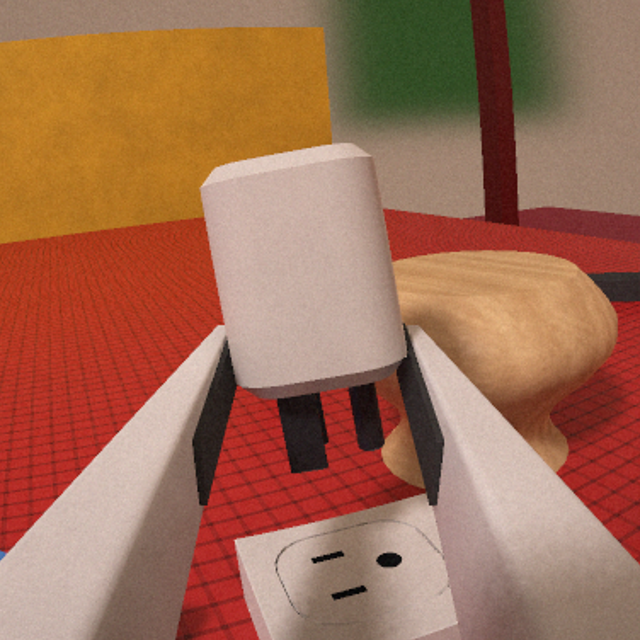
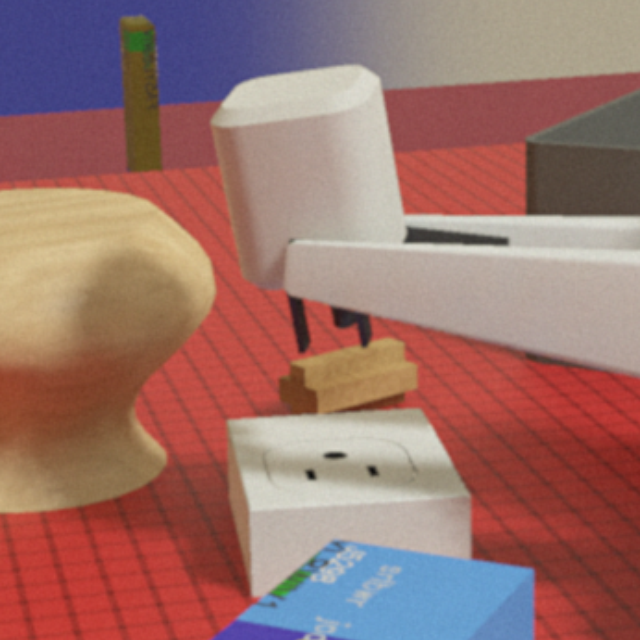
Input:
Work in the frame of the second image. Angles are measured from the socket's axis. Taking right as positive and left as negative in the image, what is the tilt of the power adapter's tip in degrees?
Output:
9°
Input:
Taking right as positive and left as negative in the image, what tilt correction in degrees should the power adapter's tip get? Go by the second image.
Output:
-9°
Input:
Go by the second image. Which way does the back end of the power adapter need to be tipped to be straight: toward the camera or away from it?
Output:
The back end needs to be tipped away from the camera.
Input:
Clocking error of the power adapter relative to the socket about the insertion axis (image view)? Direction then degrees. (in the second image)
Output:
CW 18 deg
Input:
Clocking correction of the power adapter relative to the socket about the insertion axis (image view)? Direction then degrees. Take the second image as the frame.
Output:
CCW 18 deg
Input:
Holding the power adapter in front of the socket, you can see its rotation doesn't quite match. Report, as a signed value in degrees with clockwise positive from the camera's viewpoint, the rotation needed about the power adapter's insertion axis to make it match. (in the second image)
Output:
-18 degrees
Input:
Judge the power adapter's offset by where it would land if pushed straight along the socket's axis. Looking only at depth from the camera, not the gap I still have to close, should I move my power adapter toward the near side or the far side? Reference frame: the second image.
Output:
Toward the far side.
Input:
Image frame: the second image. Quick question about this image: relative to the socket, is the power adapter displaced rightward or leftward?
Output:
It's displaced rightward.
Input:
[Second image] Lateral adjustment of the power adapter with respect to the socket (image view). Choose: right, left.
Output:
Left
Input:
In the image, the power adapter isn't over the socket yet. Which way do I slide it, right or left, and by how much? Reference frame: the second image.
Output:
Left, 1 mm
